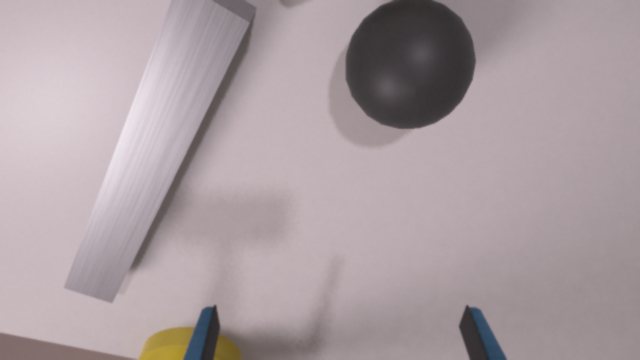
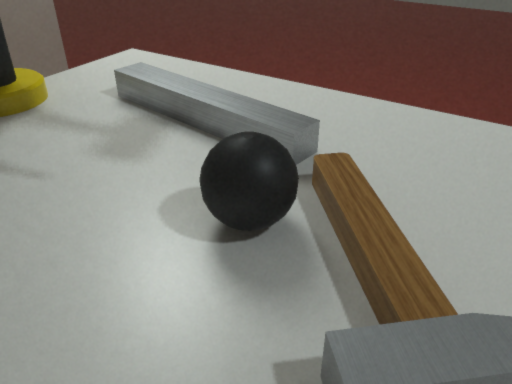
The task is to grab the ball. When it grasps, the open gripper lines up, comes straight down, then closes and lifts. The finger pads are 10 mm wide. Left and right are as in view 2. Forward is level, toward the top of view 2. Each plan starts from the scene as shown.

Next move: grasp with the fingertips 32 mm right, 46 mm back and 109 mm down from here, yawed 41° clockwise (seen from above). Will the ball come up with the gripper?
Yes

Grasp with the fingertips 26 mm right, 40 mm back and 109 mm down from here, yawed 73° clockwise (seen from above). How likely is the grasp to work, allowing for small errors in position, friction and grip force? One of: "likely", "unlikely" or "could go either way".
likely

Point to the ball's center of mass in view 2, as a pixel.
(249, 181)

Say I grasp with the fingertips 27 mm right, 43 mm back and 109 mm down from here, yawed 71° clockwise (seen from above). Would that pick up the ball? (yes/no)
yes

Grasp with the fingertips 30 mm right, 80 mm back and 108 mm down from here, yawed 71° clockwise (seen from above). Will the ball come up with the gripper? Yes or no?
No

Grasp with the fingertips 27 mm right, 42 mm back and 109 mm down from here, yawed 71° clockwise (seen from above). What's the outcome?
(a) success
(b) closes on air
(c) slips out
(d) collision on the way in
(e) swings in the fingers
a

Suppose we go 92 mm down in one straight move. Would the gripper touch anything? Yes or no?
No
